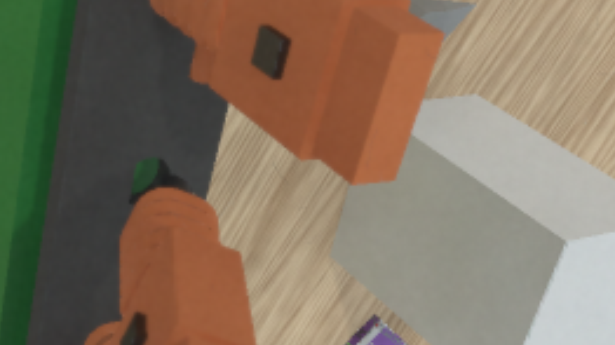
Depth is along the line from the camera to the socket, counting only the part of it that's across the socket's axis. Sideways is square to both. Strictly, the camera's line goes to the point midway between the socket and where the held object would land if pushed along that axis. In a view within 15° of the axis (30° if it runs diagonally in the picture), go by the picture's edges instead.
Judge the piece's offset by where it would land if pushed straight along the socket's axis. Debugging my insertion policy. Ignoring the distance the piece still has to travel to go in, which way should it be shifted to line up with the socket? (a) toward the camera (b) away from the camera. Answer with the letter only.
b

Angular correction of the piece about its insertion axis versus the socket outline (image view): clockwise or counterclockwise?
counterclockwise

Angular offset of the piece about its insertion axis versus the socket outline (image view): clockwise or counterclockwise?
clockwise

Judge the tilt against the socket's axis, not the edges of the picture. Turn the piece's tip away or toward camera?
toward

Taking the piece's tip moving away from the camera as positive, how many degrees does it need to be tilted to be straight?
-21°

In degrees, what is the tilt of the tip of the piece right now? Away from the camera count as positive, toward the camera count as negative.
+21°

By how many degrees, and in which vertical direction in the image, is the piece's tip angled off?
18° up

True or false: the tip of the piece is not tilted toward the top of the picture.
False

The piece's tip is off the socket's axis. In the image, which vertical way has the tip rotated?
Up
